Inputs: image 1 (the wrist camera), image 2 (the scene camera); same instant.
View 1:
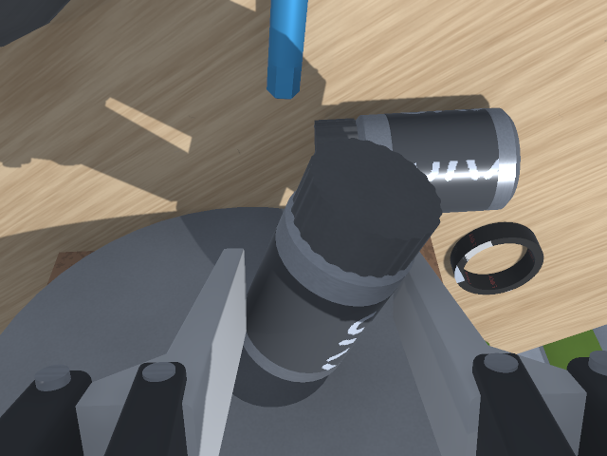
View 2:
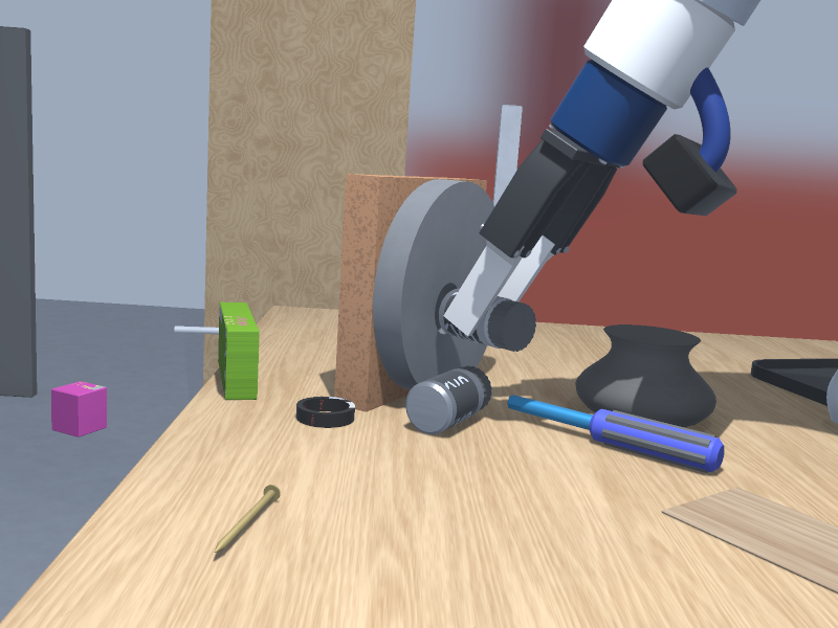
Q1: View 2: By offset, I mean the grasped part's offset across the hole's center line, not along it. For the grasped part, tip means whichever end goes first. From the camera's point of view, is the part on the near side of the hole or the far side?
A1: The near side.
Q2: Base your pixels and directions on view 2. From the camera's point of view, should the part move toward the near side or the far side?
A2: Toward the far side.
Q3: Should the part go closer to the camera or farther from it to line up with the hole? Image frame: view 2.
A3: Farther
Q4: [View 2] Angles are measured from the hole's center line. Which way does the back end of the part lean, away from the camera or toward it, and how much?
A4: Toward the camera, 20.1 degrees.
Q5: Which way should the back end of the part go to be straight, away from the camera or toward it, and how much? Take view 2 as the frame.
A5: Away from the camera, 20.1 degrees.
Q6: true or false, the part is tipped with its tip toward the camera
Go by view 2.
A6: false
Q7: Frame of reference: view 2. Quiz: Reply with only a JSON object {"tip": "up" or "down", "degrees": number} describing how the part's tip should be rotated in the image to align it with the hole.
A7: {"tip": "down", "degrees": 2.8}
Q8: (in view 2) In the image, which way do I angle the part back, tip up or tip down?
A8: Tip down
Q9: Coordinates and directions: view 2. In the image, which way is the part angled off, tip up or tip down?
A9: Tip up
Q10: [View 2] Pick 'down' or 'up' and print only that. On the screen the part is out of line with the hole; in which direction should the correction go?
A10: up
